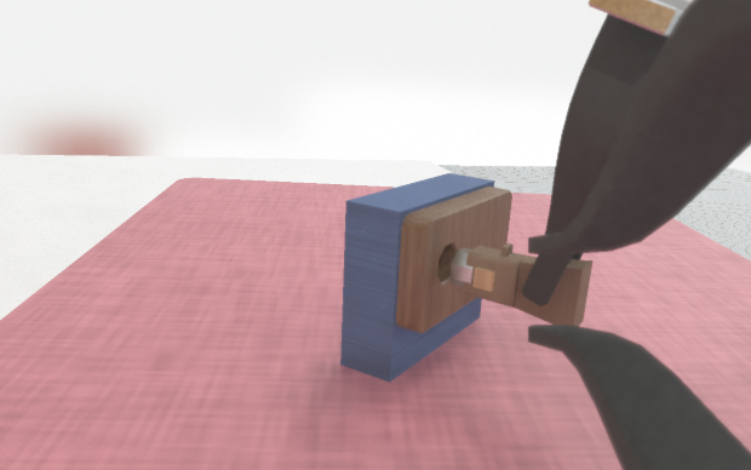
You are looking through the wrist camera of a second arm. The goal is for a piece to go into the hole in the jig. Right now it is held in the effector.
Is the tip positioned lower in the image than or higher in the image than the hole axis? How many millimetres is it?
0.0 mm

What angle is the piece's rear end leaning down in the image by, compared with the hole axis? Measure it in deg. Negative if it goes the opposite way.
0

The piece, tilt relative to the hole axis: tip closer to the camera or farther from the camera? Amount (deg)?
0°

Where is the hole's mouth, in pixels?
(447, 263)

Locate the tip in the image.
(457, 266)

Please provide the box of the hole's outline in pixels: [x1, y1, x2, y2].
[438, 244, 456, 282]

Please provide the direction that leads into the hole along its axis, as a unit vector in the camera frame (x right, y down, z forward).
[-0.86, -0.22, 0.47]

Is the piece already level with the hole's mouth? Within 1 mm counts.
no

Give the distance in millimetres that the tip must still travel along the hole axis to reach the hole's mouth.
4.4 mm

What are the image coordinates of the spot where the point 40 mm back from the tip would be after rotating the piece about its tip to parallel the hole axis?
(557, 290)

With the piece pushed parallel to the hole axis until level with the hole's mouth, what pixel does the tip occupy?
(447, 263)
